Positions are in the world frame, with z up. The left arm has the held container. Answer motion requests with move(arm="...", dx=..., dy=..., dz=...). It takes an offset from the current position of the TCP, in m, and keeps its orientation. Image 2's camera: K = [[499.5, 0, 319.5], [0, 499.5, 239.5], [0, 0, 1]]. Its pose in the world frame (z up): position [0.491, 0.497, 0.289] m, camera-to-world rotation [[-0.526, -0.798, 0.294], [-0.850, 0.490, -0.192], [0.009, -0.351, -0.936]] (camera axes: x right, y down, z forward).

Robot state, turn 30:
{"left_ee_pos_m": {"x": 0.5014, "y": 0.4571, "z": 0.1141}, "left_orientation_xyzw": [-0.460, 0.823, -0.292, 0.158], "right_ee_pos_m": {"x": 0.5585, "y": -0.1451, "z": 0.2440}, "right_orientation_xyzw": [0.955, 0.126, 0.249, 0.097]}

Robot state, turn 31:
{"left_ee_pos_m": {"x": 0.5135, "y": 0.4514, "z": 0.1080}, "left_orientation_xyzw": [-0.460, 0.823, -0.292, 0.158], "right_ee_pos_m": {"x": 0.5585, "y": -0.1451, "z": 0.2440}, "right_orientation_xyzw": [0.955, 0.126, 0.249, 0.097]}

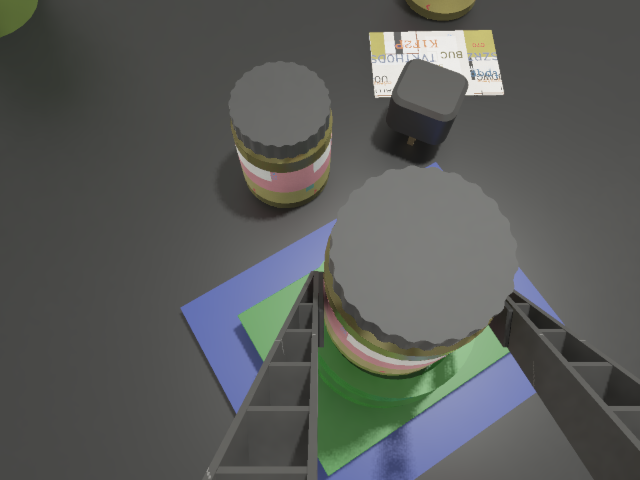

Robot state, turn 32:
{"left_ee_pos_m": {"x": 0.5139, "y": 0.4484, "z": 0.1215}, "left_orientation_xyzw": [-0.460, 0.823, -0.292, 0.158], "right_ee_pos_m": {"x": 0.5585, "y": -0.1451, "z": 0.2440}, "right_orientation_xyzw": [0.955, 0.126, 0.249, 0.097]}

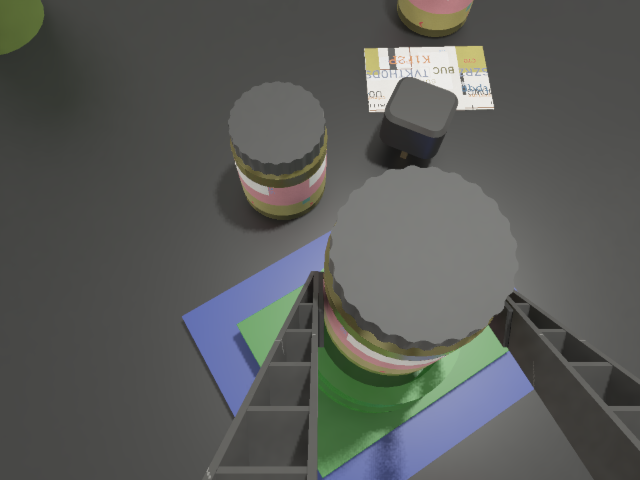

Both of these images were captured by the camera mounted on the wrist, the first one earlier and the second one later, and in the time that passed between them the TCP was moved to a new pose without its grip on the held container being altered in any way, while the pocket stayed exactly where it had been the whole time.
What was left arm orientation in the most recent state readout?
[-0.460, 0.823, -0.292, 0.158]

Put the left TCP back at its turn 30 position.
move(arm="left", dx=-0.0125, dy=0.0087, dz=-0.0074)

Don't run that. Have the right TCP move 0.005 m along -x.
move(arm="right", dx=-0.0050, dy=0.0000, dz=0.0000)
